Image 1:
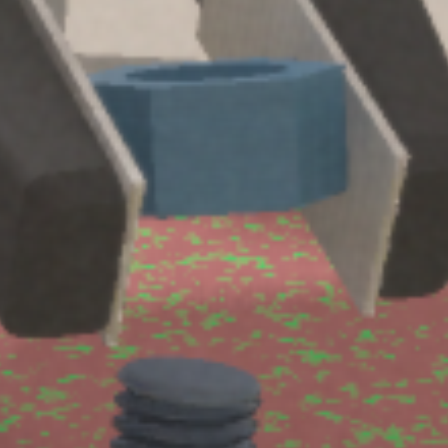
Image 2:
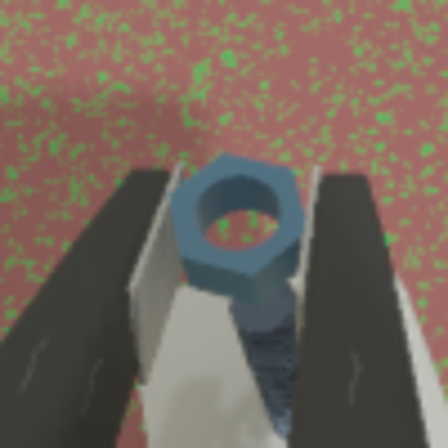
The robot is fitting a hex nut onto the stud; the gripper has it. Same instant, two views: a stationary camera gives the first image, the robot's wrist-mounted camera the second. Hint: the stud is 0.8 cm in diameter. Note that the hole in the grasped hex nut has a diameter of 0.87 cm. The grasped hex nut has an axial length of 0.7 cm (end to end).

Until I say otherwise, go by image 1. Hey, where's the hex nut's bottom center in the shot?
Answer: (212, 200)

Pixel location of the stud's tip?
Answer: (190, 375)

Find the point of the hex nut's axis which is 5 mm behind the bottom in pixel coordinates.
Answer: (208, 106)

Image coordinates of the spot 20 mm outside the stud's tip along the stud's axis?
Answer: (232, 7)

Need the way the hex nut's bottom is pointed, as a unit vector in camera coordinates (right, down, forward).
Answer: [0.05, 0.99, 0.16]

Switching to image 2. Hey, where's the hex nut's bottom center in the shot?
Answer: (244, 246)

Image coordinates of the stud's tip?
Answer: (263, 301)

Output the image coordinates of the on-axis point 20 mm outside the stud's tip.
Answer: (224, 180)

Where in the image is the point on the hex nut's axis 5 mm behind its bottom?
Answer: (239, 221)

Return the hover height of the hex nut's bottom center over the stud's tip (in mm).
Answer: 10

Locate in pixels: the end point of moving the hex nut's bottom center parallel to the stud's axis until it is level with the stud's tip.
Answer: (262, 301)

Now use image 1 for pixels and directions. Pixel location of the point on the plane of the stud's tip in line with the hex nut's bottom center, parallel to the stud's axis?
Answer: (193, 376)

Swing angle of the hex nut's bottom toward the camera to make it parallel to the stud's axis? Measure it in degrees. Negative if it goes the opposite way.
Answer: -6

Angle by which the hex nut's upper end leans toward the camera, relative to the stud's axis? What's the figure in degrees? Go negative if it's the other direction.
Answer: -6

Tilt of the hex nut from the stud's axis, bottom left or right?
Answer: right

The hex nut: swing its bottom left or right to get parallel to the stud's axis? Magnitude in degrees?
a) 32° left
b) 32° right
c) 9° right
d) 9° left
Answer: d

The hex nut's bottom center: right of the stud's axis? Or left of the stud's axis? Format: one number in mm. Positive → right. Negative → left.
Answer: 0
